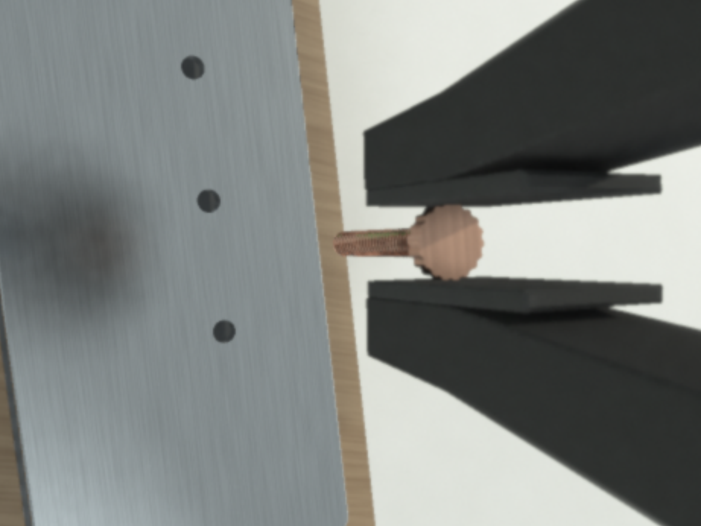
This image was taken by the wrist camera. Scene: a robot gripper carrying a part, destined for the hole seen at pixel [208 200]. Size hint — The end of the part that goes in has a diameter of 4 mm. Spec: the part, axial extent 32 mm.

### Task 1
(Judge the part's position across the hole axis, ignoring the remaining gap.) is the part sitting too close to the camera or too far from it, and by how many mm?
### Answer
too close to the camera, 3.6 mm

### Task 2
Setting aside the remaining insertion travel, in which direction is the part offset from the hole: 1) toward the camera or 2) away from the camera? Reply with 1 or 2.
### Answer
1

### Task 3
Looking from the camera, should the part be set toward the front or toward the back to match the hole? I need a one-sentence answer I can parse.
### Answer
It should be set toward the back.

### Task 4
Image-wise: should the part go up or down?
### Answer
Up

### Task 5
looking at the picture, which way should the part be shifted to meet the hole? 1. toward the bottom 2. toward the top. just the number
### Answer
2
